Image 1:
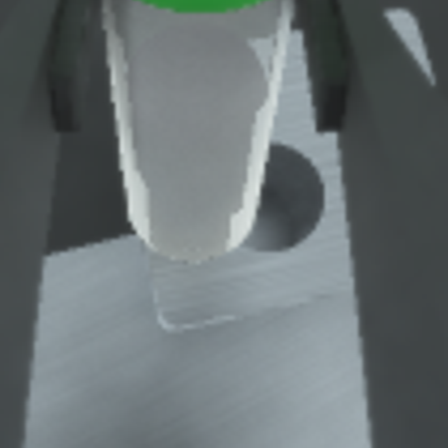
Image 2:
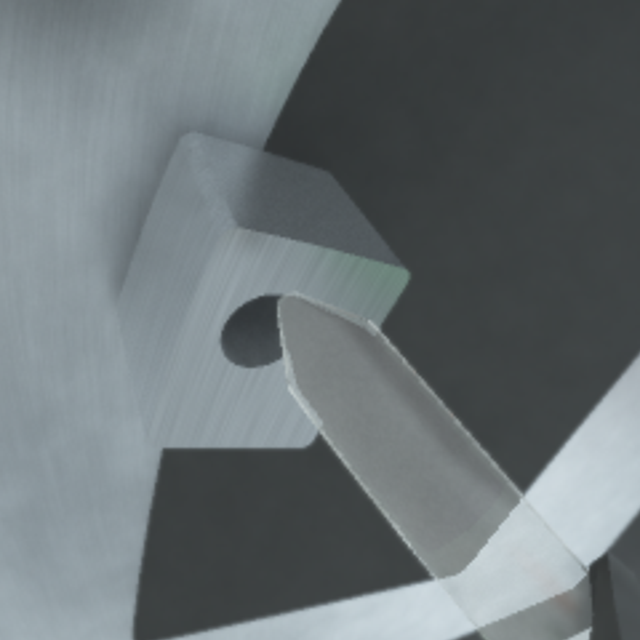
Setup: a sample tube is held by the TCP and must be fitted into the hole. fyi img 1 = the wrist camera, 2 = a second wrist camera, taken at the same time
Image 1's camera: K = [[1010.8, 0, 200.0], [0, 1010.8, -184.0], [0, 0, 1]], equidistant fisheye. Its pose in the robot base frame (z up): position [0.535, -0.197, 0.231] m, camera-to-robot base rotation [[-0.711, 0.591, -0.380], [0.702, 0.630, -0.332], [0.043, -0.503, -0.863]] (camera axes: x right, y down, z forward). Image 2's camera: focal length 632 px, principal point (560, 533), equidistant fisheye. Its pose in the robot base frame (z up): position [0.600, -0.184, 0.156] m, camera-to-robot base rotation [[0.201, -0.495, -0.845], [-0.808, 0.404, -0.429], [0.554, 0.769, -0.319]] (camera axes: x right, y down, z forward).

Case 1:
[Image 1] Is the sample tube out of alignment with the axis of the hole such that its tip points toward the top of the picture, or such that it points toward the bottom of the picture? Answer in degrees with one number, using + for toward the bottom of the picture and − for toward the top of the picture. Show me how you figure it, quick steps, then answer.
Tip at (191, 238)
50 mm back along its center line: (194, 112)
If it were straight, that would be at (205, 194)
The difference has a component of 84.7 px toward the top of the picture
At about 7.7 px/mm, that's 84.7 / 7.7 = 11.0 mm
Its back end leans asin(11.0 / 50) = 13° that way, so its tip points toward the bottom of the picture
So: 13
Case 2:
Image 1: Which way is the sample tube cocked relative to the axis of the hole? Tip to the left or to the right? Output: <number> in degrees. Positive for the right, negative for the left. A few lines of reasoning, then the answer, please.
Tip at (191, 238)
50 mm back along its center line: (194, 112)
If it were straight, that would be at (205, 194)
The difference has a component of 10.0 px to the left
At about 7.99 px/mm, that's 10.0 / 7.99 = 1.3 mm
Its back end leans asin(1.3 / 50) = 1° that way, so its tip points to the right
So: 1
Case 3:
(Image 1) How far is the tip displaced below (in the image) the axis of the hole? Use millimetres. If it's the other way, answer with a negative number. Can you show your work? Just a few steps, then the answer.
Tip at (191, 238), hole at (268, 196)
Gap along the axis ≈ 13.0 mm
Pushed straight in, it lands at (188, 246)
Its miss has a component of 49.2 px toward the bottom of the picture
Scale that way ≈ 5.26 px/mm
Offset = 49.2 / 5.26 = 9.4 mm
So: 9.4
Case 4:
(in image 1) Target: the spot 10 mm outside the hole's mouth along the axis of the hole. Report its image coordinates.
(274, 188)
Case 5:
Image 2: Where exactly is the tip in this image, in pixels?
(287, 301)
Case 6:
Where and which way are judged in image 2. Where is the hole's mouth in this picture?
(263, 332)
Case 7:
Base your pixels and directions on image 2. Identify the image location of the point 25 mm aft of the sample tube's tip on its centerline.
(352, 383)
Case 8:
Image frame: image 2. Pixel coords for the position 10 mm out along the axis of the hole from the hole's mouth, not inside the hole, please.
(276, 358)
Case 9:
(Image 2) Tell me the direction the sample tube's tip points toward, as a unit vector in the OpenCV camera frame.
[-0.65, -0.75, 0.12]
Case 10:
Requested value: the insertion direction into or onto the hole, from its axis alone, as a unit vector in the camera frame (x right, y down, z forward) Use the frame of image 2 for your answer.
[-0.55, -0.77, 0.32]
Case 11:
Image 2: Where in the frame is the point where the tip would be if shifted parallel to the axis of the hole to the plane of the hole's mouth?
(269, 268)
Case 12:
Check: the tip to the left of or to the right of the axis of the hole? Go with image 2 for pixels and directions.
right
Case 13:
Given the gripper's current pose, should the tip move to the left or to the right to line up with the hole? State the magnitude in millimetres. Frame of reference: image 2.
7.5 mm left
